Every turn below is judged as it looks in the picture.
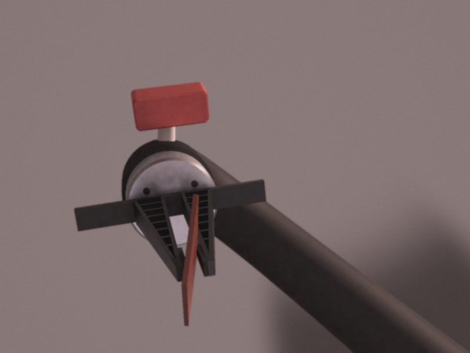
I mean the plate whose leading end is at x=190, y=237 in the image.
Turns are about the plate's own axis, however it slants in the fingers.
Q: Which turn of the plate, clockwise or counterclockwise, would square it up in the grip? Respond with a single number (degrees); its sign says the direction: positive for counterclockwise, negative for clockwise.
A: +17
